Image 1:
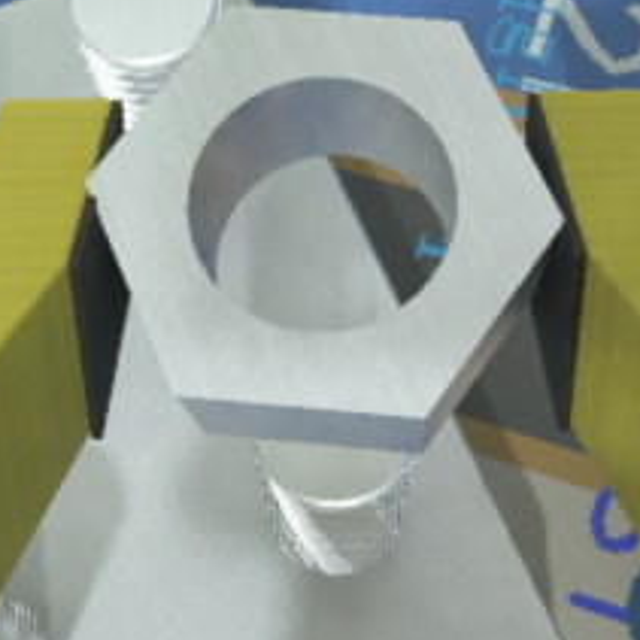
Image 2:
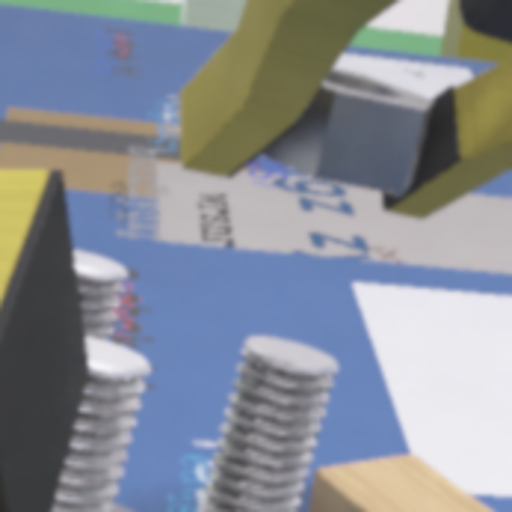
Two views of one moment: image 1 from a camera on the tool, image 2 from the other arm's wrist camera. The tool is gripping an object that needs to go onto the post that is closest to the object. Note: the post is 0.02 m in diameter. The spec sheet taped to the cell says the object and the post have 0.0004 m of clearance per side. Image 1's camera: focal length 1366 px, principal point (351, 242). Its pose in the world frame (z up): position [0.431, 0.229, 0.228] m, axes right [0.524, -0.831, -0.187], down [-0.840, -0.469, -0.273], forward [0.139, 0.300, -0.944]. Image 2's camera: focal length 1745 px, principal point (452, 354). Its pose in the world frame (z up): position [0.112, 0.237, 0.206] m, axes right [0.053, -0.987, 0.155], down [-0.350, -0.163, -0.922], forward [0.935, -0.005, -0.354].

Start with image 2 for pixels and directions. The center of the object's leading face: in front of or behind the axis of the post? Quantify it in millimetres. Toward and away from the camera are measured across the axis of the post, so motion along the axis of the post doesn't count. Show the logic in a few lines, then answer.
Image 2: leading end at (329, 165), post at (292, 351)
Image 1: leading end at (333, 264), post at (334, 420)
Let g be the gap along the axis, d the offset away from image 2's camera, and s the offset to the right in image 2
s ≈ -2.5 mm
In image 2 it looks 37.0 mm out along the axis: 0.98 g + 0.2 d = 37.0
In image 1 it looks 13.7 mm out along the axis: 0.24 g + 0.84 d - 0.49 s = 13.7
Solving: g = 36.9 mm, d = 4.3 mm
So: Behind, 4.3 mm
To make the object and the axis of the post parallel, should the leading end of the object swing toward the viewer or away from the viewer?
Toward
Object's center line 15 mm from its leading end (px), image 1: (323, 209)
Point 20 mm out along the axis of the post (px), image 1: (334, 372)
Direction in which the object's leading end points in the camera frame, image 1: [0.04, 0.30, 0.95]
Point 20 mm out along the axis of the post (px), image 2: (318, 254)
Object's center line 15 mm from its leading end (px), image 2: (348, 92)
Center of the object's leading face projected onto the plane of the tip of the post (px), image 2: (280, 343)
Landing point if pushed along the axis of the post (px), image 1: (334, 377)
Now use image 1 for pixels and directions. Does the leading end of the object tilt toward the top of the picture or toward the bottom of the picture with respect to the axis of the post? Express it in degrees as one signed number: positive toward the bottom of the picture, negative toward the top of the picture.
-4
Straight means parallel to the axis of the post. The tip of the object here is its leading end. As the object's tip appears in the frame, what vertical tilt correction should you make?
Tip tilted down
